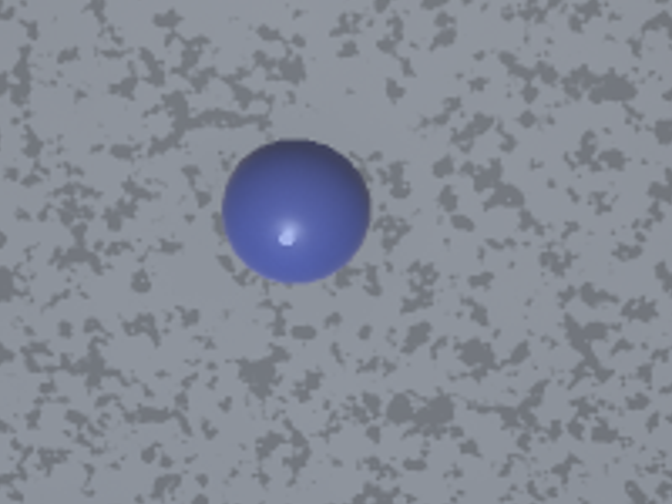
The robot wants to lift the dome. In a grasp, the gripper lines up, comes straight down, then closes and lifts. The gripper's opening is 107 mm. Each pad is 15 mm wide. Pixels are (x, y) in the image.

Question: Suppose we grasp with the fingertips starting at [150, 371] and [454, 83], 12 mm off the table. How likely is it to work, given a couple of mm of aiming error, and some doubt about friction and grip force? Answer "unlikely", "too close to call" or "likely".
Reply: too close to call
